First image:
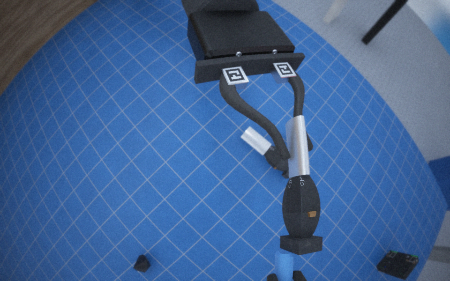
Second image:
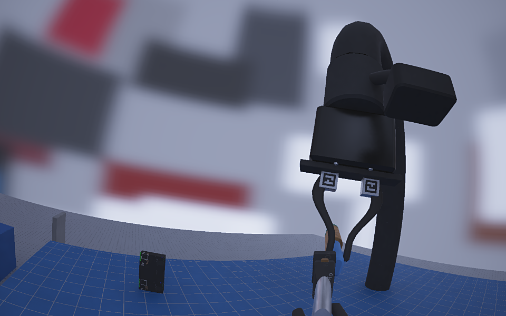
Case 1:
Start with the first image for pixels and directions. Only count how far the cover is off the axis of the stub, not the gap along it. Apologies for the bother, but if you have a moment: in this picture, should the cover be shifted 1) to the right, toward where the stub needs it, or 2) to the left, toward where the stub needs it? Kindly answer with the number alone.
2

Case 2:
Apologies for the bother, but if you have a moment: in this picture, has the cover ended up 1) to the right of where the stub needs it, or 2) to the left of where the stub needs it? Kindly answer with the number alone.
1

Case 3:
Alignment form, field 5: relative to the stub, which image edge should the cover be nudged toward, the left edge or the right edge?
Left edge

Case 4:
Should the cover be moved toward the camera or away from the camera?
toward the camera
